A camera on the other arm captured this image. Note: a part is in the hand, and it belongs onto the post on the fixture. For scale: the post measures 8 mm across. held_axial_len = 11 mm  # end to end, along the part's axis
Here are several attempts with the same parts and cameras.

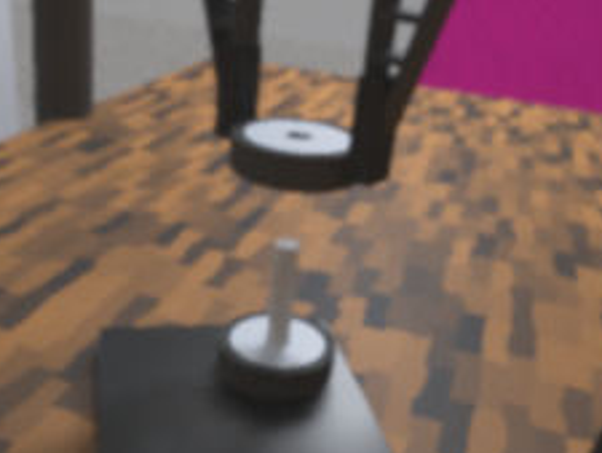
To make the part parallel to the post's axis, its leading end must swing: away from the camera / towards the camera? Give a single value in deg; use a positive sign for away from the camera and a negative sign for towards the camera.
0
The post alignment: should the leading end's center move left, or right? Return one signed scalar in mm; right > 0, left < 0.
-0.1
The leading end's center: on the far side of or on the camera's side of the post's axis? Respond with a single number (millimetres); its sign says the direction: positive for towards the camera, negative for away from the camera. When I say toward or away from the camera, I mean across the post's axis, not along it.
1.5
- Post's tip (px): [287, 243]
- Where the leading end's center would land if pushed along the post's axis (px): [287, 245]
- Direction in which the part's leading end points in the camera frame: [-0.09, 0.88, 0.47]

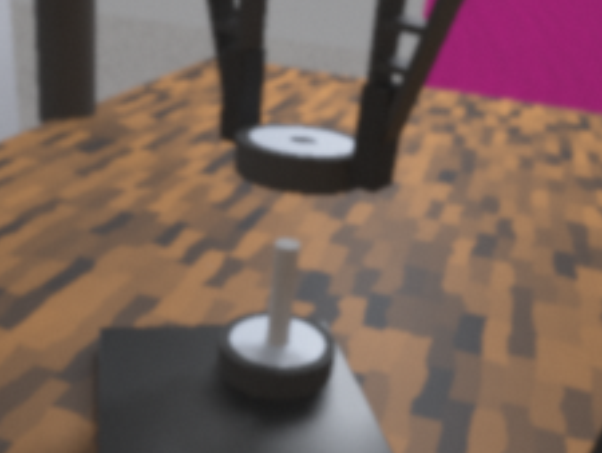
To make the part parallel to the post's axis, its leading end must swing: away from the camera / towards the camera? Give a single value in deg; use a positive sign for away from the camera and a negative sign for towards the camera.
2
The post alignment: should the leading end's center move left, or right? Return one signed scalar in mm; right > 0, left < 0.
-1.5
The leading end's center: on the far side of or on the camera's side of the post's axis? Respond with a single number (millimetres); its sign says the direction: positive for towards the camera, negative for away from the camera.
0.1
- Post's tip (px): [287, 243]
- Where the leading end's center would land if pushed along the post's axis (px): [292, 244]
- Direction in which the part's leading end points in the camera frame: [-0.09, 0.90, 0.43]

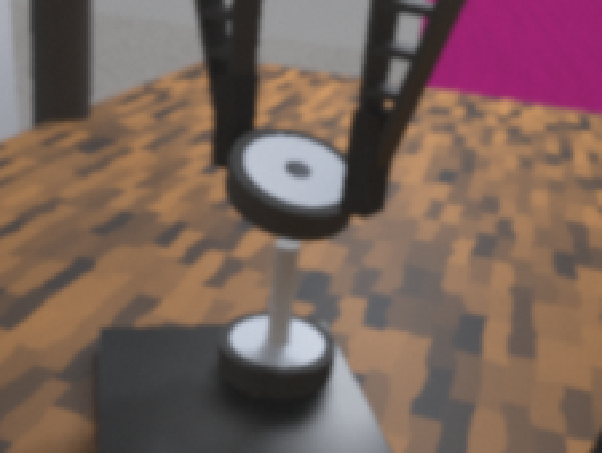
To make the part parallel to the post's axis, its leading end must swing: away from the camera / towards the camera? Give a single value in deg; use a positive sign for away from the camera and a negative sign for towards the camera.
-18
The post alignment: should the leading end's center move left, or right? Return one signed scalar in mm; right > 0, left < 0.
1.0
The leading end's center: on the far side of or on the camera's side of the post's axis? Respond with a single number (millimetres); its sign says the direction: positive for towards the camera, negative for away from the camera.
3.9
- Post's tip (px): [287, 243]
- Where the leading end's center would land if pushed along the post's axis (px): [283, 248]
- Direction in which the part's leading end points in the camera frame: [-0.24, 0.67, 0.70]

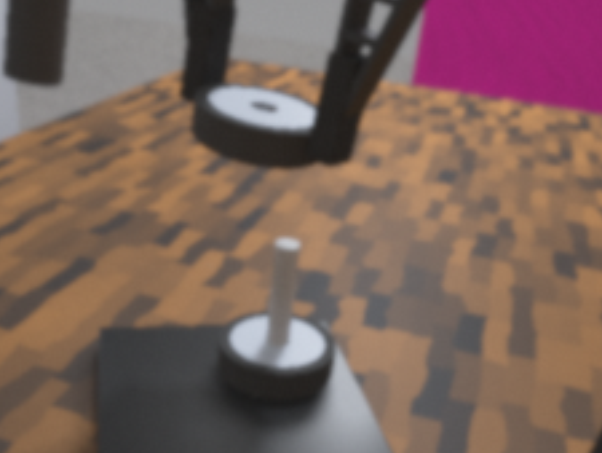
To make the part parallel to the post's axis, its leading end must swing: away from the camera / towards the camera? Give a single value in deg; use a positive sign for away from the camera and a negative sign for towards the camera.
-3
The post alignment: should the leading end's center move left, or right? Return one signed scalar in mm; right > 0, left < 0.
11.9
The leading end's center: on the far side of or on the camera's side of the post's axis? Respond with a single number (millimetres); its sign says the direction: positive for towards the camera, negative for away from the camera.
2.1
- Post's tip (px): [287, 243]
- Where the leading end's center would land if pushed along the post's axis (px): [250, 243]
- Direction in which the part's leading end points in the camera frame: [-0.19, 0.84, 0.51]

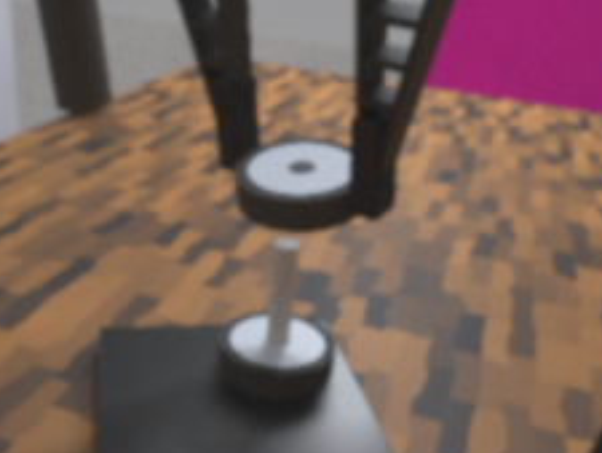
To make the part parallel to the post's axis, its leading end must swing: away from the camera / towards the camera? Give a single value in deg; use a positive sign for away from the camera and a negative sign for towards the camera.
-9
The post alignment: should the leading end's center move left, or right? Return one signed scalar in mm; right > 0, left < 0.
-3.3
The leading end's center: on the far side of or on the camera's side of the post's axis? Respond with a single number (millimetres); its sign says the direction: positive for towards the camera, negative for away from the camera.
3.1
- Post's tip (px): [287, 243]
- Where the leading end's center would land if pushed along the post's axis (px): [297, 248]
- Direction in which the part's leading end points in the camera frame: [0.05, 0.80, 0.59]

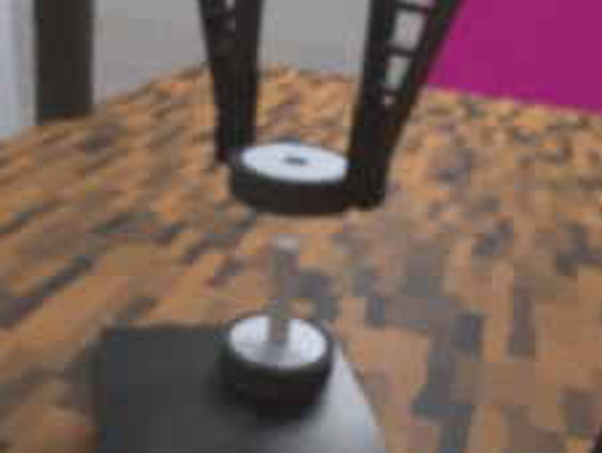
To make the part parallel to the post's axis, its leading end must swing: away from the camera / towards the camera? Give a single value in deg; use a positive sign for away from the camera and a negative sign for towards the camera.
0
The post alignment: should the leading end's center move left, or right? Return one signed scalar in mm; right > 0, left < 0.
0.0
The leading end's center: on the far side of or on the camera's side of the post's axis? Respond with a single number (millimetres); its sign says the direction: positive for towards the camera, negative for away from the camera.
0.0
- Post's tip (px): [287, 243]
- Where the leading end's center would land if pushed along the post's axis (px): [287, 243]
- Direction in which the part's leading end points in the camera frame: [-0.09, 0.88, 0.47]

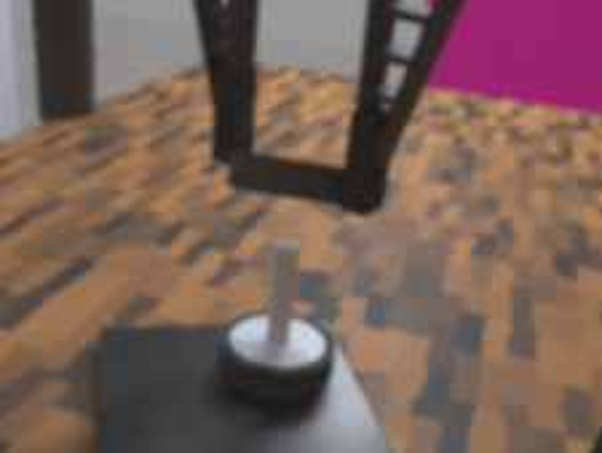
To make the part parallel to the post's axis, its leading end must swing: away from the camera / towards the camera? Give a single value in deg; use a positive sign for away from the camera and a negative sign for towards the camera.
19
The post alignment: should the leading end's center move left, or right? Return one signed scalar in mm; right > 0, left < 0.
0.4
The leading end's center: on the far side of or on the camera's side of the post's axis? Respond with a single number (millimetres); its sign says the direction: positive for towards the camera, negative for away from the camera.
1.7
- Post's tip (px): [287, 243]
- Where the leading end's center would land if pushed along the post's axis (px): [286, 245]
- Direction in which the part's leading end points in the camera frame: [-0.16, 0.97, 0.16]

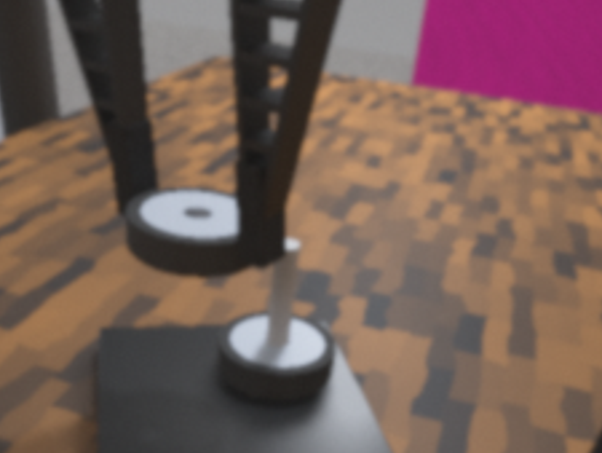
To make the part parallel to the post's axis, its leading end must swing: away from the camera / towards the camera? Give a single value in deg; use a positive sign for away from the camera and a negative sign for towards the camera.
-1
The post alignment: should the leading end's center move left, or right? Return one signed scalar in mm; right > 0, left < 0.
27.9
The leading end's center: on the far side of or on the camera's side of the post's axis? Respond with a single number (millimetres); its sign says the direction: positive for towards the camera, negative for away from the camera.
17.0
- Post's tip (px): [287, 243]
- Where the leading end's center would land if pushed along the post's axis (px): [195, 260]
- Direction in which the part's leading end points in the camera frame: [-0.11, 0.87, 0.48]
